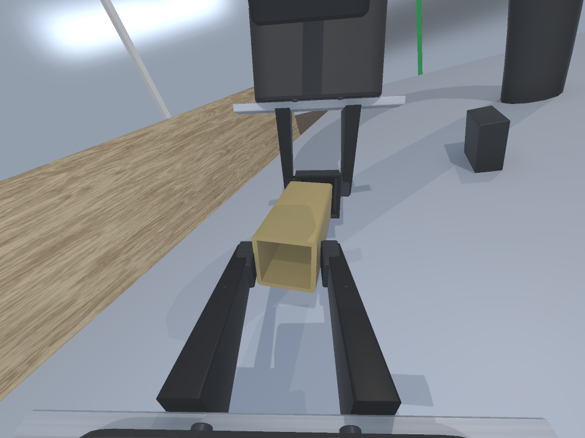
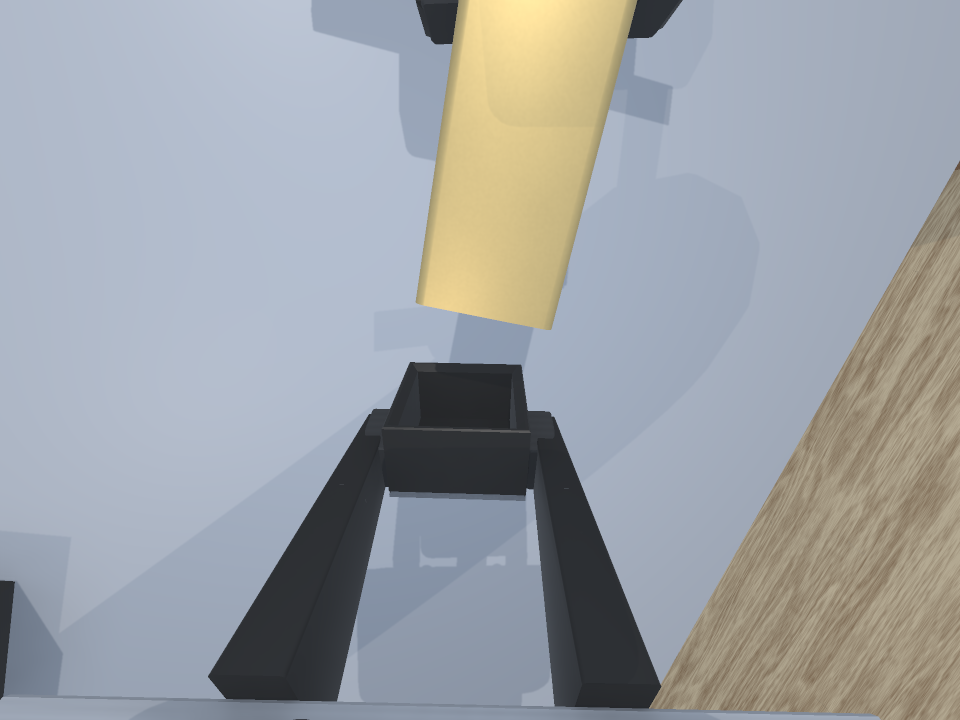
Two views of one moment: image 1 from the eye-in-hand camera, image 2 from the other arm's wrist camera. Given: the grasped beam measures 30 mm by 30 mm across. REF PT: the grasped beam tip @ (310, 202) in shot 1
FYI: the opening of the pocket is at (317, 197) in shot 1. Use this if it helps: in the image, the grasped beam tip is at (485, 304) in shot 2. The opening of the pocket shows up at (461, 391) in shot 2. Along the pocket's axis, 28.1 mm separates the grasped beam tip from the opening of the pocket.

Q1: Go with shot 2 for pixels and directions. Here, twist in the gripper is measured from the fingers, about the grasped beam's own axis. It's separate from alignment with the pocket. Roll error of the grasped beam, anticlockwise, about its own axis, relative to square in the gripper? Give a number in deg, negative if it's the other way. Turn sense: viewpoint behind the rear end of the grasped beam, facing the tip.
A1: -0.4
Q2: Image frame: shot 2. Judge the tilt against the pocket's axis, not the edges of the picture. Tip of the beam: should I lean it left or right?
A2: Right.
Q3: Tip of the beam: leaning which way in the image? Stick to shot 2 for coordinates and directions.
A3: Left
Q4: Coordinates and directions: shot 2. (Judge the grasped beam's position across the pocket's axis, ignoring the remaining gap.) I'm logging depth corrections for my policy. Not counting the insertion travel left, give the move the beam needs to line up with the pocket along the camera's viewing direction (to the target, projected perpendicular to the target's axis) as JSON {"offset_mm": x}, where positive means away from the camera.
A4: {"offset_mm": 5.4}
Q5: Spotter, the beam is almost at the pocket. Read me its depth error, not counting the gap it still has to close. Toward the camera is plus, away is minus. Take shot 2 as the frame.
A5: +5.4 mm
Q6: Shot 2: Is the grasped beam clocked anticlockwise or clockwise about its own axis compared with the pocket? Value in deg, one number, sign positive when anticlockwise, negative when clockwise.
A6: -1.1
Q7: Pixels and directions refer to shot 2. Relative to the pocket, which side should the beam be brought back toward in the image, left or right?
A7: Left
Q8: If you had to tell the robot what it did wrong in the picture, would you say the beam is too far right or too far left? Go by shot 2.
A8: I'd say it's too far right.
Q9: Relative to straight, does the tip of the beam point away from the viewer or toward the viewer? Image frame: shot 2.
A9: toward
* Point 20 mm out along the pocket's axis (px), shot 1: (318, 205)
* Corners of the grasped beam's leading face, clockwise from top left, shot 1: (289, 181), (332, 183), (330, 222), (290, 218)
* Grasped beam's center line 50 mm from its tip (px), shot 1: (294, 240)
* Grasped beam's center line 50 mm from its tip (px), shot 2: (532, 68)
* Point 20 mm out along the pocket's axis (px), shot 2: (460, 326)
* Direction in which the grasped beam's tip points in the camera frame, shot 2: [-0.19, 0.93, 0.32]
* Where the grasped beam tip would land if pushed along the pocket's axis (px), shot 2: (483, 401)
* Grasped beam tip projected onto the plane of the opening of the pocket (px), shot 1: (309, 191)
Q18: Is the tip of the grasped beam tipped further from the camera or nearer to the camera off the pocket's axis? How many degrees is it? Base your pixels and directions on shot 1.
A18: Nearer, 6.4 deg
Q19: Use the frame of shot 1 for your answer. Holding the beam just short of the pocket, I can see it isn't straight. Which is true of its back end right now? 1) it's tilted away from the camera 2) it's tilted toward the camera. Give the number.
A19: 1
